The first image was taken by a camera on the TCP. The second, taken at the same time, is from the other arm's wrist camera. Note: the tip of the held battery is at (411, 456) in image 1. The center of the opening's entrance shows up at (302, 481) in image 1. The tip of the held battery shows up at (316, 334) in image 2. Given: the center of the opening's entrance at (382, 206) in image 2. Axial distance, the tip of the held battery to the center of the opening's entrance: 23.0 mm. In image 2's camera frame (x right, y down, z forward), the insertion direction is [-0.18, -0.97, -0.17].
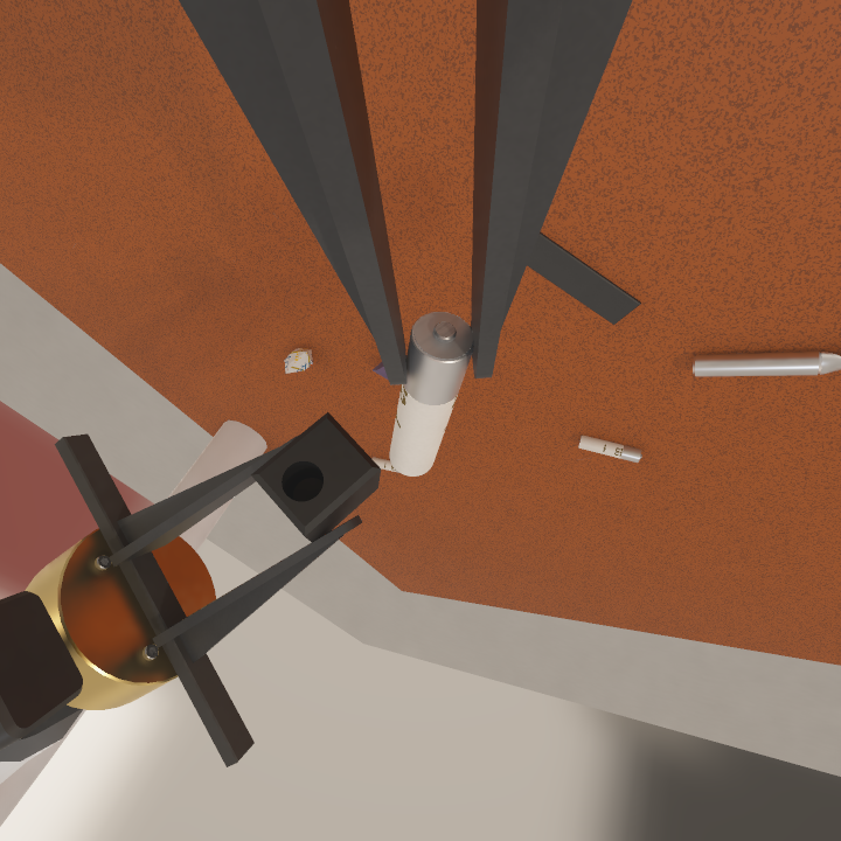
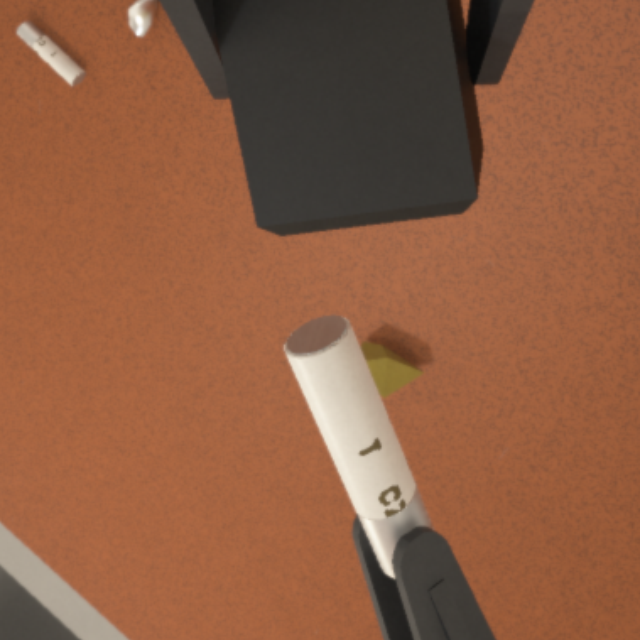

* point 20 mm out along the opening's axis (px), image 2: (412, 373)
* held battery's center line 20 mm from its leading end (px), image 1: (423, 412)

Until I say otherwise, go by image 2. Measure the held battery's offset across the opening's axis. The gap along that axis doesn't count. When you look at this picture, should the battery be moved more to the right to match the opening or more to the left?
right

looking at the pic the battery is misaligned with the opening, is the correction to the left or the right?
to the right
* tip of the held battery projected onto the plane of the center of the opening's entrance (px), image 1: (404, 476)
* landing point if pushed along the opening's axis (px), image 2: (286, 184)

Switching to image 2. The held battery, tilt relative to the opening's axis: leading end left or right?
left
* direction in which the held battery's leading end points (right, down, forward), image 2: [-0.34, -0.89, -0.29]

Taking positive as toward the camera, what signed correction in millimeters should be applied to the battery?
+25.0 mm

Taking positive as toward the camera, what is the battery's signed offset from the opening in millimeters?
-25.0 mm

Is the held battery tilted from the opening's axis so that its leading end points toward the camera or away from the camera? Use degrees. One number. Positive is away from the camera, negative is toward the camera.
-7

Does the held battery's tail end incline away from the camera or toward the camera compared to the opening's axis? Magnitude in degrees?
away, 7 deg
